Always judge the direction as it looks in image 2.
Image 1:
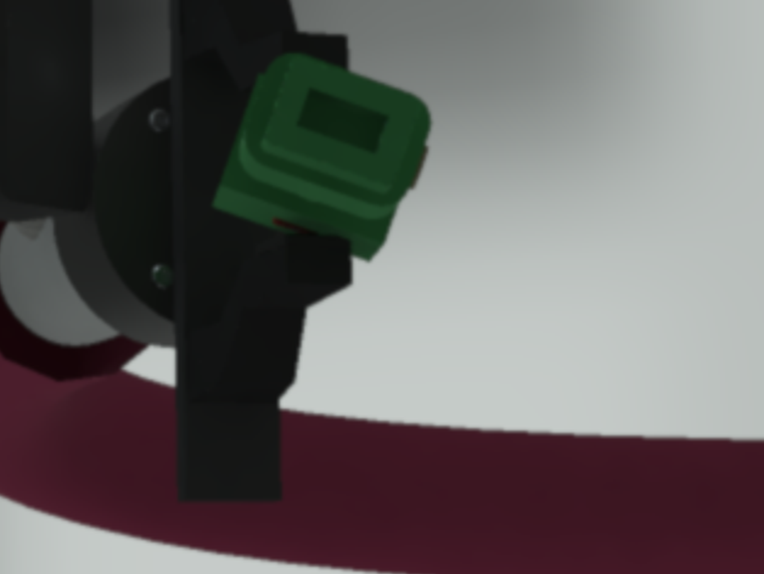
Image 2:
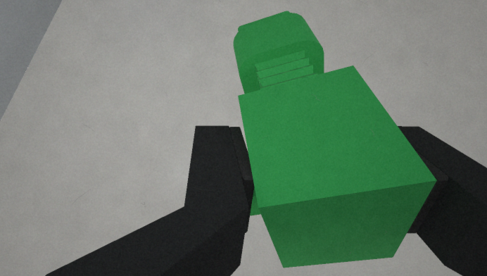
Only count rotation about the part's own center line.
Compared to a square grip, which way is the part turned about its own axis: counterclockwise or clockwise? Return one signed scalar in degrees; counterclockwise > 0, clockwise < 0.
20
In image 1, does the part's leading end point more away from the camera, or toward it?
Toward
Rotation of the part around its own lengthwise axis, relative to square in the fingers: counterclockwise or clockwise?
Counterclockwise
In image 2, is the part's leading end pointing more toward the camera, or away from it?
Away
